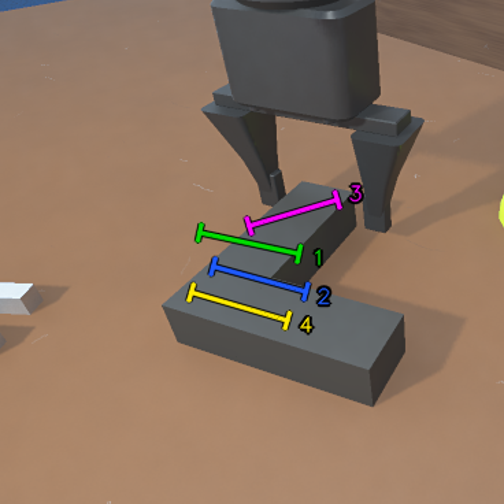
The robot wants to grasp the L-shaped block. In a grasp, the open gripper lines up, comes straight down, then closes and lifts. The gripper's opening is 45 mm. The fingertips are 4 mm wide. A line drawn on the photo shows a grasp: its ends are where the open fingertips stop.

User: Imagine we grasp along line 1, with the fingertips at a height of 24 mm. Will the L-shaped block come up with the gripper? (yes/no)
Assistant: no
